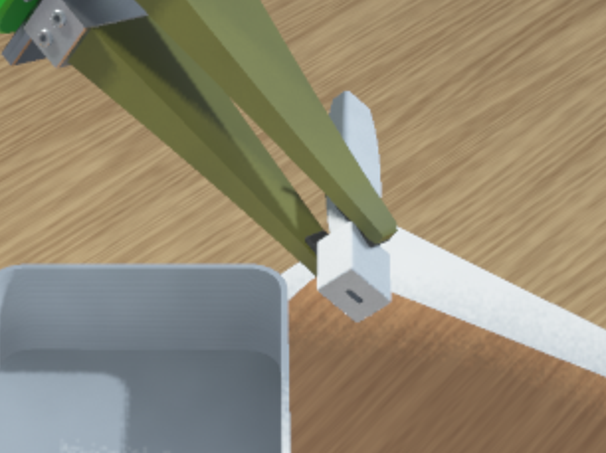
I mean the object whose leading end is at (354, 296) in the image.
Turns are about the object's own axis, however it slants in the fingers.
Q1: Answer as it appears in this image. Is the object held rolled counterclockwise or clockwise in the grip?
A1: Clockwise
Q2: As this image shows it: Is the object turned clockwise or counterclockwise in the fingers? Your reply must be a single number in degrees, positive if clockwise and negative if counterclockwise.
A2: 14
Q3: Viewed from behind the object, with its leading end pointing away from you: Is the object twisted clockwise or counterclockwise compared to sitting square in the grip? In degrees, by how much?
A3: 14 degrees counterclockwise
